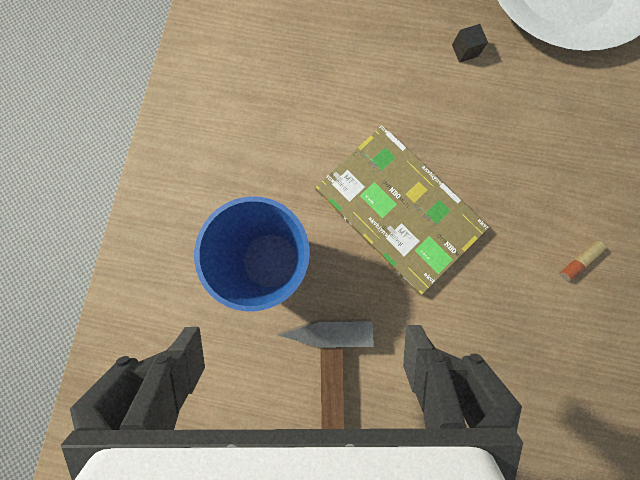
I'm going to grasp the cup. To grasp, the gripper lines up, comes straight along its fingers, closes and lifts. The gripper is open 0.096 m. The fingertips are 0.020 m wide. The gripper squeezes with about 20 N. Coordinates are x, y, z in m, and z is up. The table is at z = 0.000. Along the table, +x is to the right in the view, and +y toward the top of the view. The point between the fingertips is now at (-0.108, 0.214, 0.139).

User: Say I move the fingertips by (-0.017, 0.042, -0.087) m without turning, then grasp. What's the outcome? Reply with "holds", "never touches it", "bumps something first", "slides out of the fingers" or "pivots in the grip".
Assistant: bumps something first

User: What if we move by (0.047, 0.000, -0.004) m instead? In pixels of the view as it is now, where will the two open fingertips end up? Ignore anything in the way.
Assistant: (301, 346) and (498, 344)

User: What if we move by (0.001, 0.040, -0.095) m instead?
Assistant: (250, 270) and (375, 269)

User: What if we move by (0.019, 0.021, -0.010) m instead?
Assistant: (248, 301) and (435, 299)

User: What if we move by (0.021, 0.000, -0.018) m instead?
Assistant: (254, 341) and (436, 340)

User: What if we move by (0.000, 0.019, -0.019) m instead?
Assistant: (217, 305) and (394, 303)

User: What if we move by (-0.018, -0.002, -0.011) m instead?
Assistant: (176, 347) and (364, 346)

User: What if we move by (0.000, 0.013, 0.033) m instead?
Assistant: (173, 329) and (423, 327)

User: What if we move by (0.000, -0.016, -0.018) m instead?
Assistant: (213, 373) and (397, 372)
